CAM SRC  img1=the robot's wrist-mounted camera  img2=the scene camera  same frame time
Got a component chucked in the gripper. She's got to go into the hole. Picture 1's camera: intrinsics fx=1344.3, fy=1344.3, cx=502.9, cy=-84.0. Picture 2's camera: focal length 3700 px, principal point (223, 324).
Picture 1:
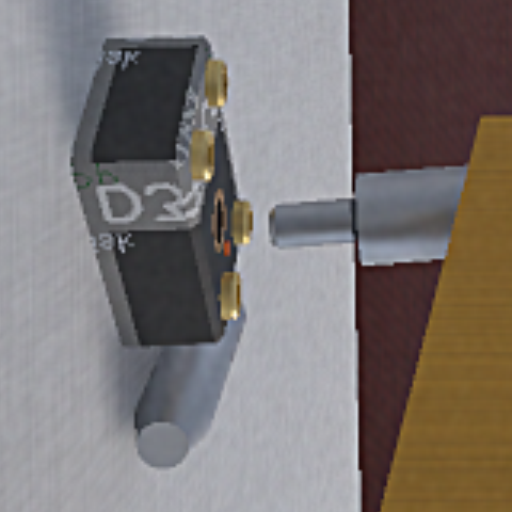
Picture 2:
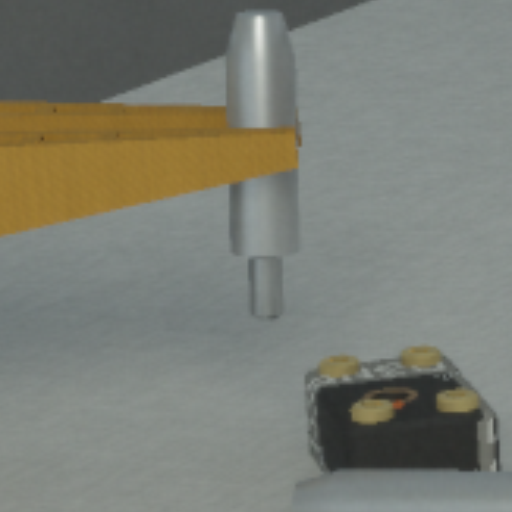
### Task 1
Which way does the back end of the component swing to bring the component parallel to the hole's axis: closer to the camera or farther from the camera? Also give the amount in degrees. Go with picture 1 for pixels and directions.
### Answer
1.6° closer
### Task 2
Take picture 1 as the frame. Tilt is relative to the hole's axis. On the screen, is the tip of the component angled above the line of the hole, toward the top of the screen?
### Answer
No
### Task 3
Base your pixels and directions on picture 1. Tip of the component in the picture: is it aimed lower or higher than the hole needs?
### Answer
lower
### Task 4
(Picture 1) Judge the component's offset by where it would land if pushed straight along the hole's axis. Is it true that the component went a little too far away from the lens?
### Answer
No
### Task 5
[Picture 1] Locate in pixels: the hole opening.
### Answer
(219, 221)
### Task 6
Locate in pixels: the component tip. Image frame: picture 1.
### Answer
(270, 227)
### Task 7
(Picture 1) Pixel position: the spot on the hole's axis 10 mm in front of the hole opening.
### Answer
(290, 218)
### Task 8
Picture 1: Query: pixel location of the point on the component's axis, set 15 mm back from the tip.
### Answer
(391, 217)
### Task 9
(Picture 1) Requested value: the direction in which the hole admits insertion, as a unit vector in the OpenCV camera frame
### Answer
[-1.00, 0.03, -0.02]
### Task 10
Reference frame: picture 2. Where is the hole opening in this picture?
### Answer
(390, 396)
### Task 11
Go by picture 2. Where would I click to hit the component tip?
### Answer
(266, 317)
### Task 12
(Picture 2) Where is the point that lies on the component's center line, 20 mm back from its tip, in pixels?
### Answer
(263, 196)
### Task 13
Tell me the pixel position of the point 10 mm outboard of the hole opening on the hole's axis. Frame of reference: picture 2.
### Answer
(385, 335)
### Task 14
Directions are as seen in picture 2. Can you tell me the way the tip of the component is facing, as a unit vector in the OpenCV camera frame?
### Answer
[0.03, 0.97, 0.23]
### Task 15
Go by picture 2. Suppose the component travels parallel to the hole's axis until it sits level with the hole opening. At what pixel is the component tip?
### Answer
(272, 381)
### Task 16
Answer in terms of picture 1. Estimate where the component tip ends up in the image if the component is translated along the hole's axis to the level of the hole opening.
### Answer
(183, 230)
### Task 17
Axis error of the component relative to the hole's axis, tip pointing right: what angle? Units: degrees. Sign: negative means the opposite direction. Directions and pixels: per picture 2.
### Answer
-3.1
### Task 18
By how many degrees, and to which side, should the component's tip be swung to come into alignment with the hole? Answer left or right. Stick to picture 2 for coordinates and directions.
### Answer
3.1 degrees, right
